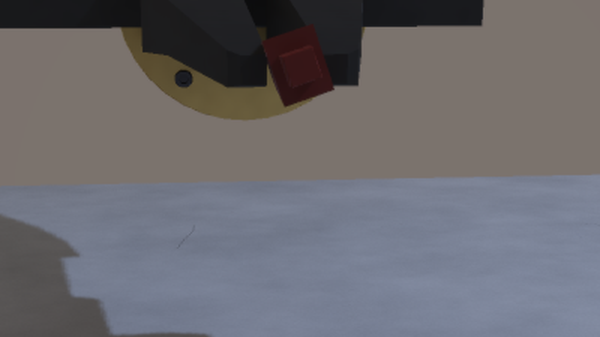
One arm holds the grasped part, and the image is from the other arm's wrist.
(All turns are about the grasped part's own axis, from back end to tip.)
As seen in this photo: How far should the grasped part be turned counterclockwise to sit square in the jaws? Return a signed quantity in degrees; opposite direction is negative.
-18

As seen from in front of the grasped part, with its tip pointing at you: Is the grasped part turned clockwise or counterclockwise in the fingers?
counterclockwise
